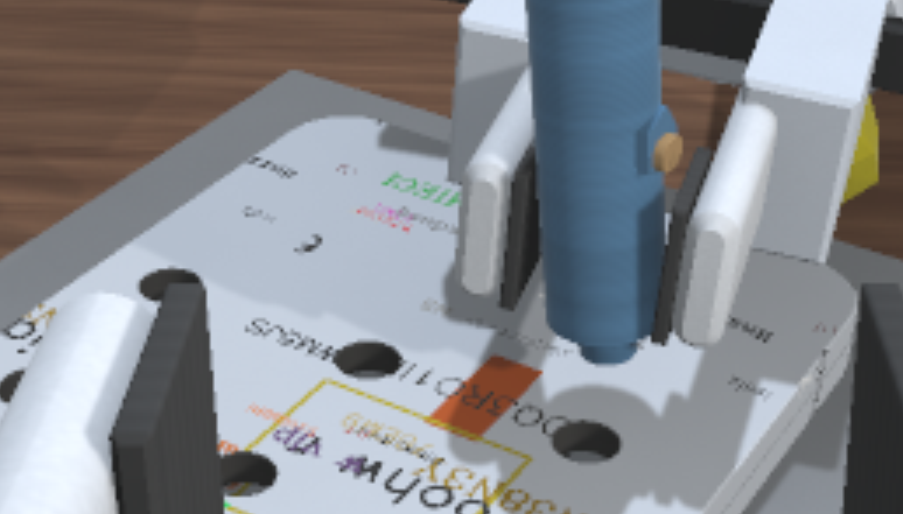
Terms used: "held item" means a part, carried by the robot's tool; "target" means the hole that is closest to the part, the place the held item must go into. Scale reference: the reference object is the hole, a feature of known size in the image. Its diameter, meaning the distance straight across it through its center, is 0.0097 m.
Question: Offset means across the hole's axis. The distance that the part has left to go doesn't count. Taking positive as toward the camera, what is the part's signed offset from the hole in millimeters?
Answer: -10.4 mm
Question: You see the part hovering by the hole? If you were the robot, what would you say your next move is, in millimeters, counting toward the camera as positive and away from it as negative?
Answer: +10.4 mm
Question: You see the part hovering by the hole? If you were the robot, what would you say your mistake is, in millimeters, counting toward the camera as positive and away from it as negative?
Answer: -10.4 mm
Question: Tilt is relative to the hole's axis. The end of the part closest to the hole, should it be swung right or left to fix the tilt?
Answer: It should be swung left.
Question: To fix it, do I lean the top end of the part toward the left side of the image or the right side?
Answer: Right side
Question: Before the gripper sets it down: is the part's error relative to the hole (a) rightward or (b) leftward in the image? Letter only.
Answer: a
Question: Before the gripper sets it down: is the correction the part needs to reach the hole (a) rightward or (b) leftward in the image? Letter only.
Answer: b
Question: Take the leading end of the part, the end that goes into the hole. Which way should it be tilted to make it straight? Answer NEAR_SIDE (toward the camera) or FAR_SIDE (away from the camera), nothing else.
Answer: FAR_SIDE
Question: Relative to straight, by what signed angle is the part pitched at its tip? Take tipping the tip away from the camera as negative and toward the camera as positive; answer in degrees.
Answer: +3°
